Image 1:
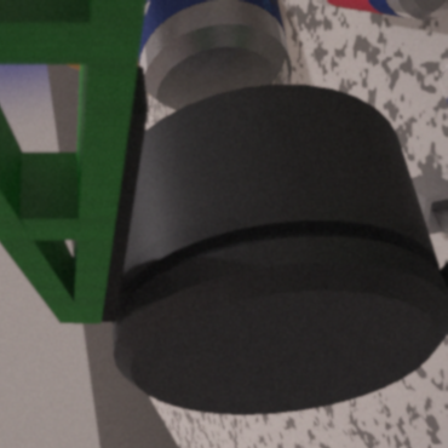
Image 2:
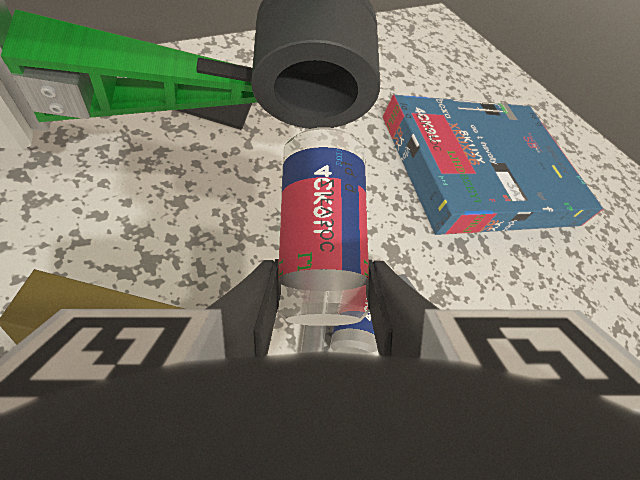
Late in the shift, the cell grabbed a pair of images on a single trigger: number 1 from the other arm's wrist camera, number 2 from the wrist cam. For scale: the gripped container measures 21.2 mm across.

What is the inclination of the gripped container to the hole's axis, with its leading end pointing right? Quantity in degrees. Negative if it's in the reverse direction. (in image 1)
-0.7

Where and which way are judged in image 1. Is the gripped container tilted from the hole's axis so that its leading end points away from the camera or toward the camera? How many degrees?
Toward, 0.5 degrees

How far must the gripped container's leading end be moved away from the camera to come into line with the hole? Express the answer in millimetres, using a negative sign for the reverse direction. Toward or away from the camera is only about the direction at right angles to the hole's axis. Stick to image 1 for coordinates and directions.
-1.5

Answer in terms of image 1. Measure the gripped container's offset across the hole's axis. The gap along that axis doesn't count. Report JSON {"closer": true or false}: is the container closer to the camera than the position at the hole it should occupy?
{"closer": false}
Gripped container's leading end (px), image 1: (216,95)
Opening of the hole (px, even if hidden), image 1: (247,188)
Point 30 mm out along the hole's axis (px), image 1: (220,27)
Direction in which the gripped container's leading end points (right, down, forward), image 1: [-0.01, 0.86, -0.51]
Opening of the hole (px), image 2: (316,91)
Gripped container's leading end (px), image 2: (324,146)
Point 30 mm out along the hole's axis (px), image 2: (314,187)
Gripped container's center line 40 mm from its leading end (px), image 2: (323,296)
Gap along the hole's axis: 18.3 mm
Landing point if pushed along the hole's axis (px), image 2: (324,90)
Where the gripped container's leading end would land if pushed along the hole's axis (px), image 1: (232,197)
